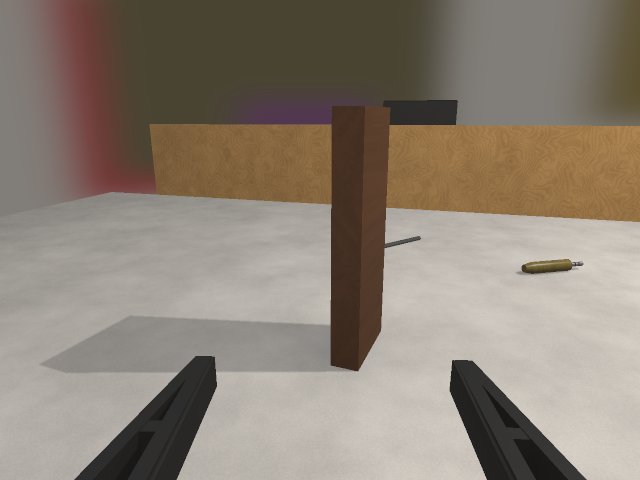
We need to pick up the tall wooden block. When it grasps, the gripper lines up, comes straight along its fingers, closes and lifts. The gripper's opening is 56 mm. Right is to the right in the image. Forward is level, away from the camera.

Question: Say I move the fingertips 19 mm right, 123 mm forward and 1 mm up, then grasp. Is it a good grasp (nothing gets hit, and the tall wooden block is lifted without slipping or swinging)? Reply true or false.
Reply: true
